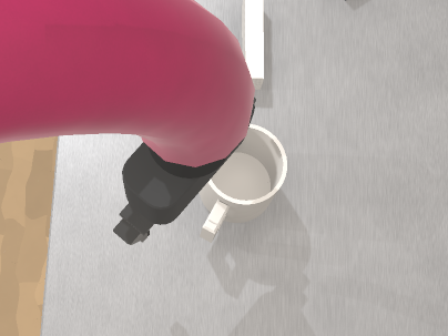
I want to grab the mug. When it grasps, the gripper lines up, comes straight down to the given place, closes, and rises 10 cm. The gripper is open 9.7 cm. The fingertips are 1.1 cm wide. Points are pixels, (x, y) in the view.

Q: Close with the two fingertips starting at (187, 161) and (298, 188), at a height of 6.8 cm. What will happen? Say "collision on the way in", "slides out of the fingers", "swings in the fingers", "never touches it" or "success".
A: success
